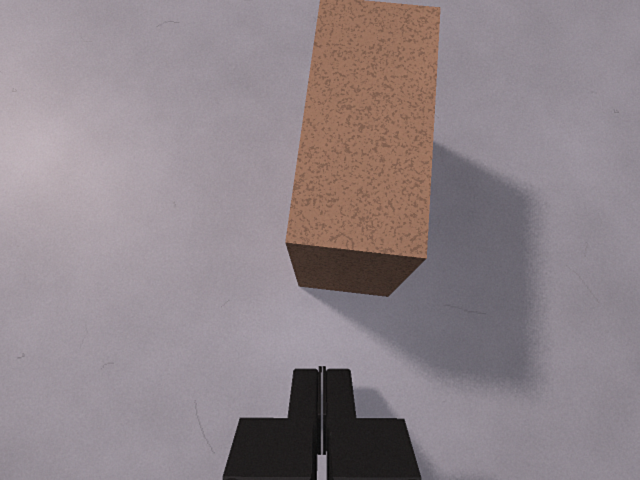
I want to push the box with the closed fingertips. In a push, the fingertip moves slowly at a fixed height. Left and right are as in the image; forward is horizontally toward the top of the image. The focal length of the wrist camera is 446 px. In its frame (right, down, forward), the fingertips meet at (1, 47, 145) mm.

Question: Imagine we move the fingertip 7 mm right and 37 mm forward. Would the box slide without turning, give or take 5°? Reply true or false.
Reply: true
